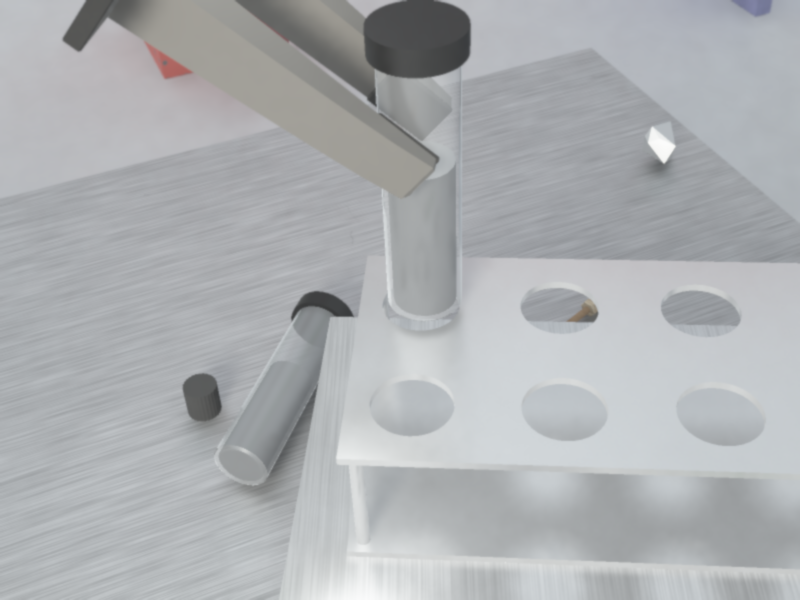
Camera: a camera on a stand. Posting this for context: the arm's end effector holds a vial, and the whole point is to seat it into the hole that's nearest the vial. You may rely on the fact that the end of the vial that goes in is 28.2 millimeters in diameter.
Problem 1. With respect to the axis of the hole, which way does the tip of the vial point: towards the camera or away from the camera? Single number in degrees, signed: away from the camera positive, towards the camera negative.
0.0

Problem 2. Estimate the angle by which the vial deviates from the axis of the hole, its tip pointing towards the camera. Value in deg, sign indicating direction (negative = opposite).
0.0
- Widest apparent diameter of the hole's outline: 77 px
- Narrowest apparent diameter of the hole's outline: 51 px
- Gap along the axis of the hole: 3.1 mm
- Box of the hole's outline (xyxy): [382, 279, 459, 330]
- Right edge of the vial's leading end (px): (458, 297)
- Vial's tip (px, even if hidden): (425, 298)
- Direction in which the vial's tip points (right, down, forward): [0.04, 0.75, 0.66]
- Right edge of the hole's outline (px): (459, 303)
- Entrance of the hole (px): (421, 304)
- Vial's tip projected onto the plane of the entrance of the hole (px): (425, 304)
